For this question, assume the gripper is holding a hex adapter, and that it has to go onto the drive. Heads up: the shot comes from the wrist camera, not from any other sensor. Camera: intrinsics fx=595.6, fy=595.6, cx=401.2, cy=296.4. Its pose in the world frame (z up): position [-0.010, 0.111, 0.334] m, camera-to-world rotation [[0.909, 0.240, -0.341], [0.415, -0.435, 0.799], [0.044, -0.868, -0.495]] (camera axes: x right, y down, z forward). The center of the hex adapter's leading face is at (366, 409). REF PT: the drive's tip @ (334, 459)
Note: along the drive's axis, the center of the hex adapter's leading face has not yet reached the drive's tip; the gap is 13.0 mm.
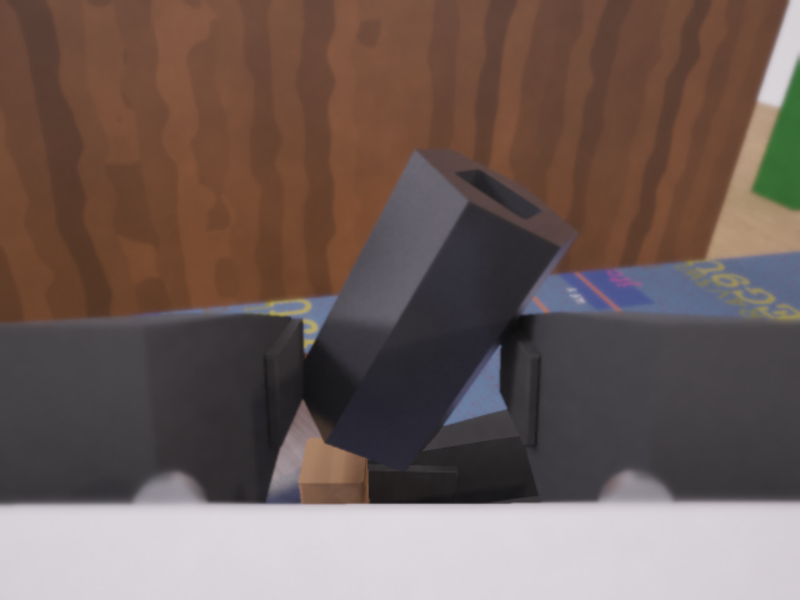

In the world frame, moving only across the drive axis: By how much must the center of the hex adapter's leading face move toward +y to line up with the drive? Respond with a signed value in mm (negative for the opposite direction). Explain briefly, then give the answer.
Move to the right ≈ -7.0 mm, along [0.85, 0.52, 0.05]
Move further from the camera ≈ 0.9 mm, along [-0.52, 0.86, -0.02]
y: -7.0 × 0.52 + 0.9 × 0.86 = -2.9 mm
So: -2.9

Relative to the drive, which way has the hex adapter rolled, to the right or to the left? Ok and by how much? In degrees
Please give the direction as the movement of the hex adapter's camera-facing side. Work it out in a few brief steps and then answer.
Across its leading end, its midline runs from (315, 367) to (420, 453)
Matched to the drive, that would run from (303, 384) to (426, 433)
So it's rolled about 29° to the left
So: 29° left

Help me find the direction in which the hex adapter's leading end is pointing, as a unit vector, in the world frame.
[-0.37, -0.19, -0.91]

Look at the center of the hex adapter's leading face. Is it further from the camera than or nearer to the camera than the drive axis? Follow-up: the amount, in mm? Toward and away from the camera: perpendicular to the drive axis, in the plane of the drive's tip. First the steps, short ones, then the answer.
Leading end at (366, 409), drive at (334, 459)
Gap along the axis ≈ 13.0 mm
Pushed straight on, it lands at (368, 459)
Its miss has a component of 3.2 px nearer to the camera
Scale that way ≈ 3.53 px/mm
Offset = 3.2 / 3.53 = 0.9 mm
So: 0.9 mm nearer

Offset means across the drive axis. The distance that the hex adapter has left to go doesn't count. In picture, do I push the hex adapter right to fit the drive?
No

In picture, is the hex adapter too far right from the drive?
Yes

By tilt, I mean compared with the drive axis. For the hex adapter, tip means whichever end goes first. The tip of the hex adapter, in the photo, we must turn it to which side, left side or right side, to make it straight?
right

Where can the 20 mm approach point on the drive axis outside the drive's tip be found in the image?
(327, 379)

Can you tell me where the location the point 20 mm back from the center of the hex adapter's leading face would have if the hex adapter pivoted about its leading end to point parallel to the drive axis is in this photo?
(363, 320)
